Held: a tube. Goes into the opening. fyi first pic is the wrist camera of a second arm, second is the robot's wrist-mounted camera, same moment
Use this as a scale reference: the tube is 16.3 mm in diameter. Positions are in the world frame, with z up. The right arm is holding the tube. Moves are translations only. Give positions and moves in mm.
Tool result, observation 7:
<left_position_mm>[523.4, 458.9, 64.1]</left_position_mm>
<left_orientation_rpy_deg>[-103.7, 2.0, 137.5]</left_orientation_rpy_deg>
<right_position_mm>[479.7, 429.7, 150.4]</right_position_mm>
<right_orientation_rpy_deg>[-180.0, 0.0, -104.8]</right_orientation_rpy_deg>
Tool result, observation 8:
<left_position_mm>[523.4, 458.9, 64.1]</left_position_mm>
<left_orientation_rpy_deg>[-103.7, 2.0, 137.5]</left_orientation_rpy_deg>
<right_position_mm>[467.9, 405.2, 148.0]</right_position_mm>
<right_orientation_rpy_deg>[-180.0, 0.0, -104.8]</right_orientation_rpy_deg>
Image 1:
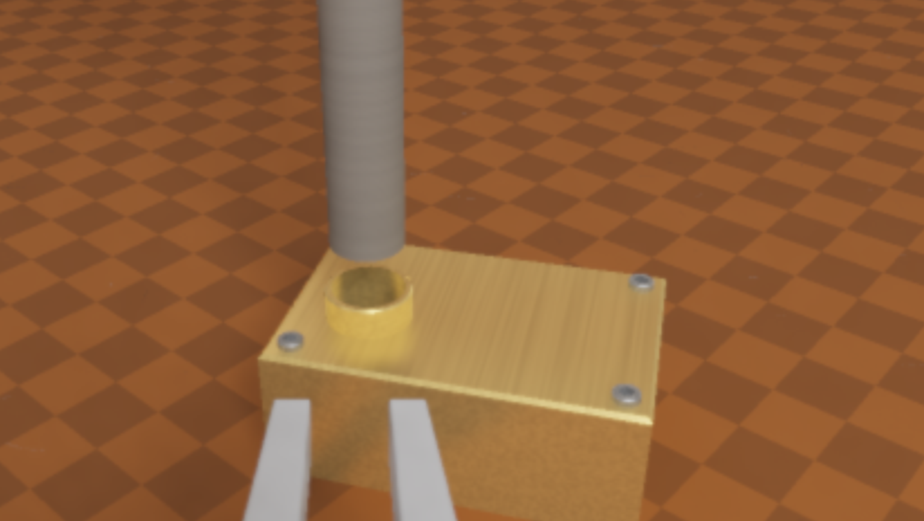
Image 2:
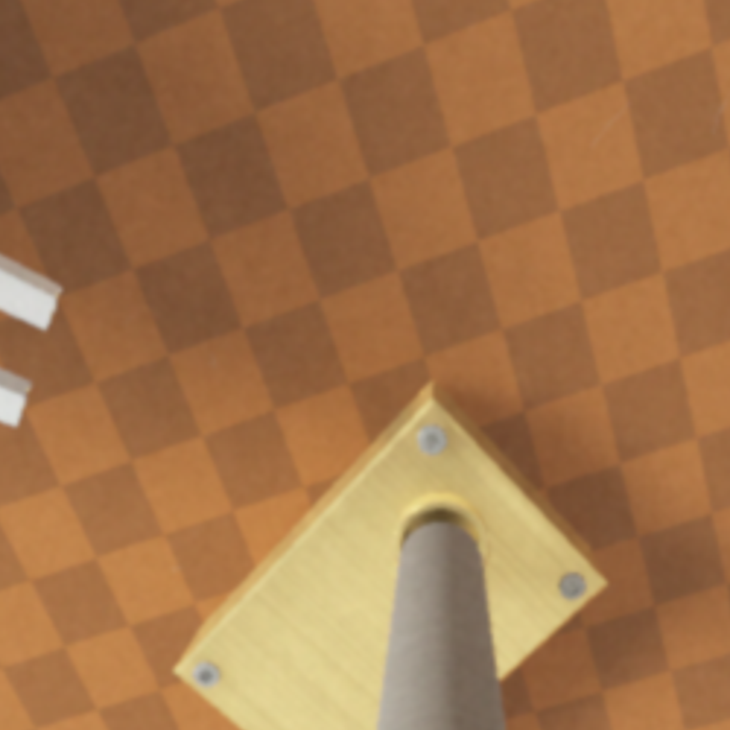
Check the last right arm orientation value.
[-180.0, 0.0, -104.8]

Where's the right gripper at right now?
[467.9, 405.2, 148.0]

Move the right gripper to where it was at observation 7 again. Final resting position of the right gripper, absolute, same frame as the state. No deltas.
[479.7, 429.7, 150.4]

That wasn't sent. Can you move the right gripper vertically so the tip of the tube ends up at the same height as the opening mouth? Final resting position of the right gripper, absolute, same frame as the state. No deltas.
[467.9, 405.2, 136.6]
